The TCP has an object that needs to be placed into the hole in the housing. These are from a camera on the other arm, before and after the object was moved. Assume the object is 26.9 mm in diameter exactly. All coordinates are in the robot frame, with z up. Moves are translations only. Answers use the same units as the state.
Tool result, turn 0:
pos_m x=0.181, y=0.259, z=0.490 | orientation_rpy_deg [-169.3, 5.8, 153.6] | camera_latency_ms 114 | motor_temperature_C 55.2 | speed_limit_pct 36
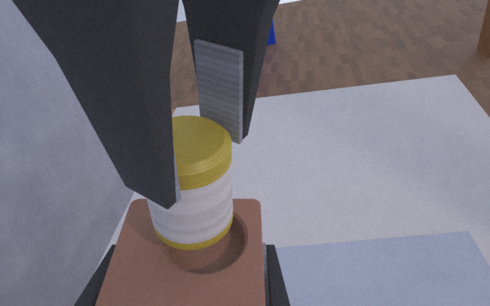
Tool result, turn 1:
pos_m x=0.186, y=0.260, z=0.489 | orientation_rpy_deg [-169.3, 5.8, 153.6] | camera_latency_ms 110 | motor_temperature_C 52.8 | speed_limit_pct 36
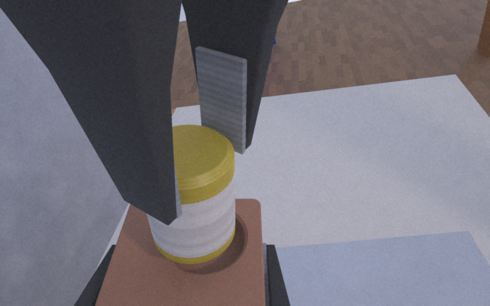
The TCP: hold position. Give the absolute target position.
x=0.186, y=0.260, z=0.489

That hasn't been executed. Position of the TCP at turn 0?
x=0.181, y=0.259, z=0.490

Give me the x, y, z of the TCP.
x=0.186, y=0.260, z=0.489
